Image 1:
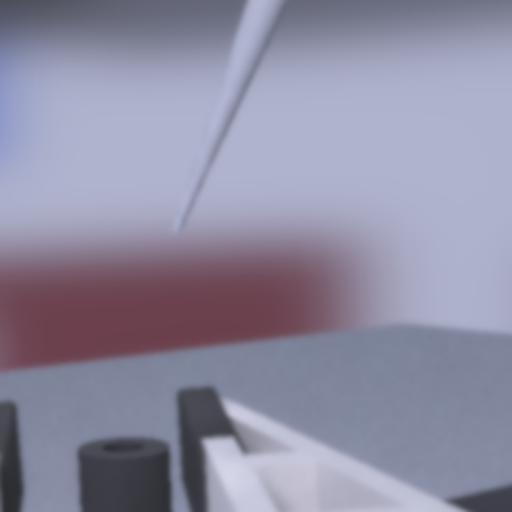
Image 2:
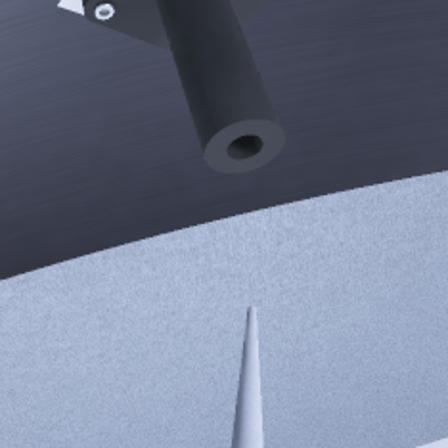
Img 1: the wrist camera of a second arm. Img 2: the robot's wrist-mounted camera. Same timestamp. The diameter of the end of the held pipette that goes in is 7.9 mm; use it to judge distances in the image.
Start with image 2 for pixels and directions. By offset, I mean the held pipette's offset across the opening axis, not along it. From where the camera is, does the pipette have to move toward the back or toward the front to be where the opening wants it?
back
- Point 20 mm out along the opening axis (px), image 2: (270, 219)
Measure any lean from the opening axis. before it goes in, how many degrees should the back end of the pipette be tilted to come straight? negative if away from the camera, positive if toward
-21.1°
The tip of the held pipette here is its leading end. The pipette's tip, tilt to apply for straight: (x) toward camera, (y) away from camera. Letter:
x
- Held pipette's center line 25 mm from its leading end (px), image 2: (248, 422)
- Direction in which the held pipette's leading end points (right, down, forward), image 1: [-0.35, 0.90, 0.25]
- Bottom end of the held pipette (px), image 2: (252, 309)
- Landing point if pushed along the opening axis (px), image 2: (199, 138)
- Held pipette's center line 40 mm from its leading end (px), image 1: (257, 27)
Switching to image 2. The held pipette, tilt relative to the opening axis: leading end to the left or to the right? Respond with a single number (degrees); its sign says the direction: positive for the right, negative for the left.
13.1
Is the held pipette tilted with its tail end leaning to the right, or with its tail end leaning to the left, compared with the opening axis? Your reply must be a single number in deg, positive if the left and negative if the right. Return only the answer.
13.1
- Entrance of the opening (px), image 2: (244, 147)
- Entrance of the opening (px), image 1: (123, 447)
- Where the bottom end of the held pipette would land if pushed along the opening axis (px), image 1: (183, 446)
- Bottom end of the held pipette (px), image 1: (175, 231)
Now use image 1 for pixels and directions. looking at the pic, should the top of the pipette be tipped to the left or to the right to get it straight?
left
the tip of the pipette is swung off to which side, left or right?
left
